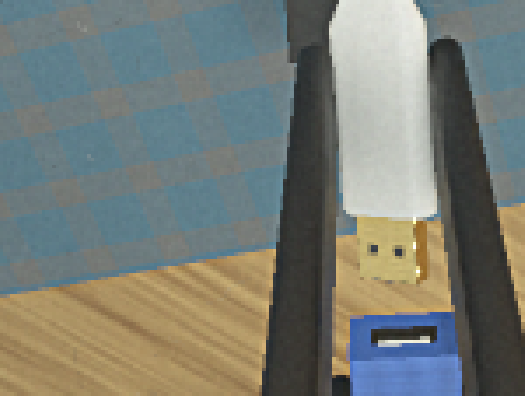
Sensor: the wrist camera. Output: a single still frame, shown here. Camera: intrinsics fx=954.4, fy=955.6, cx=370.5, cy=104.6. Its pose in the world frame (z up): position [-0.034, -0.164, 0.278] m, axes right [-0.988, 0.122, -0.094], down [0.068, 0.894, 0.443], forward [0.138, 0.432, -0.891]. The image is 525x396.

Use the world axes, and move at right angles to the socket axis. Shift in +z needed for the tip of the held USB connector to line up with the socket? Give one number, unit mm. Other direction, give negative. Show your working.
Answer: Move right ≈ 1.1 mm, along [-0.99, 0.07, -0.10]
Move away from the camera ≈ -1.0 mm, along [0.10, 0.01, -0.99]
z: 1.1 × -0.1 + -1.0 × -0.99 = 0.9 mm
Final answer: +0.9
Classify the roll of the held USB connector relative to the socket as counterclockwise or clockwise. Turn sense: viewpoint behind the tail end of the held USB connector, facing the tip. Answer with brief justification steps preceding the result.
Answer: Across its tip, its midline runs from x=366, y=274 to x=424, y=281
Matched to the socket, that would run from x=361, y=280 to x=428, y=275
So it's rolled about 31° clockwise
Final answer: clockwise
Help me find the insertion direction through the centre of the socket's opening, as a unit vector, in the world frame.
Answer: [0.06, 1.00, 0.02]
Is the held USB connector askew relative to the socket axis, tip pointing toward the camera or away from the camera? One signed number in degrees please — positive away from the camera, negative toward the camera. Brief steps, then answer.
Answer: If it were straight, the held USB connector would be seen about 55° from end-on
It's seen about 72° from end-on
Its tail end leans 72 - 55 = 17° away from the camera, so its tip points toward the camera
Final answer: -17
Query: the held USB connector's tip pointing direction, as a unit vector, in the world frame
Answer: [0.01, 0.95, 0.32]
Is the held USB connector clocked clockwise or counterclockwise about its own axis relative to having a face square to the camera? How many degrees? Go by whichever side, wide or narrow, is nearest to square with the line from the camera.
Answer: 31 degrees clockwise
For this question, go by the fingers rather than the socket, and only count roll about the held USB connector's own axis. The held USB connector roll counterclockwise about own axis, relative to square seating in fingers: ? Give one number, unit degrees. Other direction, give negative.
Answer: -31
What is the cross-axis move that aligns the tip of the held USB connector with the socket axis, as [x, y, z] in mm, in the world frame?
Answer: [-1.2, 0.1, 0.9]
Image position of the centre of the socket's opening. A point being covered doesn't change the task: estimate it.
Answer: x=403, y=335
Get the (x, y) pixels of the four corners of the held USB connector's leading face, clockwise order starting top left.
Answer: x=359, y=278, x=372, y=271, x=430, y=277, x=418, y=285
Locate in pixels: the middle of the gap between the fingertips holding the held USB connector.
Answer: x=382, y=93
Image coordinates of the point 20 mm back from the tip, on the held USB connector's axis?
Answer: x=386, y=168
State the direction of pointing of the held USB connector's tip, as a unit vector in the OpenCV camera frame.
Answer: [0.07, 0.99, 0.13]
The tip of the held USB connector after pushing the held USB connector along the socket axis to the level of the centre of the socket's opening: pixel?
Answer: x=397, y=332
